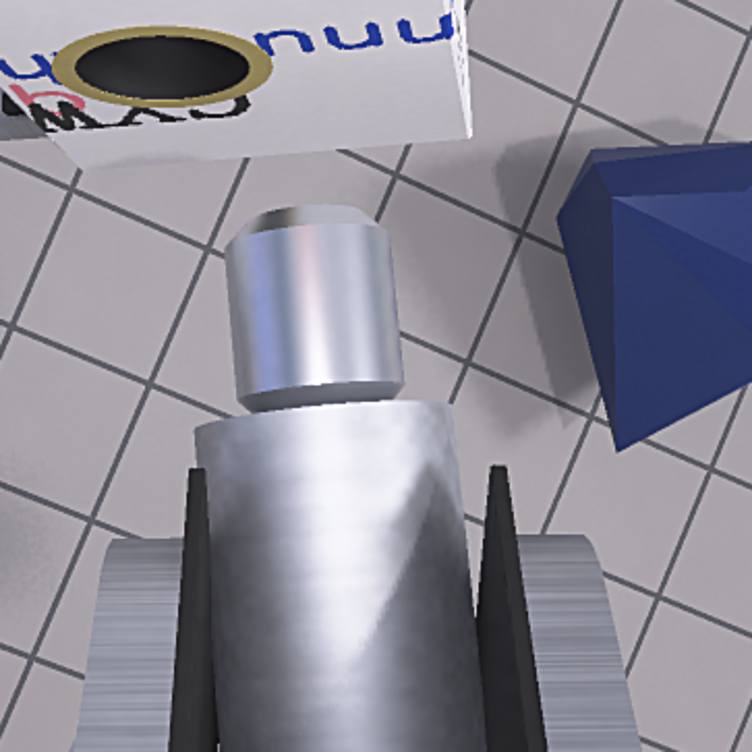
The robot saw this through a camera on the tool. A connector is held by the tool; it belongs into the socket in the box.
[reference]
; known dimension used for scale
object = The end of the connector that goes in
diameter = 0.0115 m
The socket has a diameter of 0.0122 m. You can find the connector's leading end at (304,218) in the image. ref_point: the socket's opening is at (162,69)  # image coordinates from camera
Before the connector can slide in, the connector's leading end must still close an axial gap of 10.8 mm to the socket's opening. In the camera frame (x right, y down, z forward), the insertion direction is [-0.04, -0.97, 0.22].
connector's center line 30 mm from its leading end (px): (345,657)
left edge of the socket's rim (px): (75,70)
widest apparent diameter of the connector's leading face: 116 px
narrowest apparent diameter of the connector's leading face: 25 px
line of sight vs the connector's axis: 77 degrees
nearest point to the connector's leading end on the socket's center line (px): (165,217)
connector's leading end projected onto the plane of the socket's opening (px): (299,72)
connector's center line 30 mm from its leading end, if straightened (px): (321,659)

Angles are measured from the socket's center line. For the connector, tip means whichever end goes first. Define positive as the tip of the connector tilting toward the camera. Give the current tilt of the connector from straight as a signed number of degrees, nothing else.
3

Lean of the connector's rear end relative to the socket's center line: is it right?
yes

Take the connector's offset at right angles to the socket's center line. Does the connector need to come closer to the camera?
Yes.

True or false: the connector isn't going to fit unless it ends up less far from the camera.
True
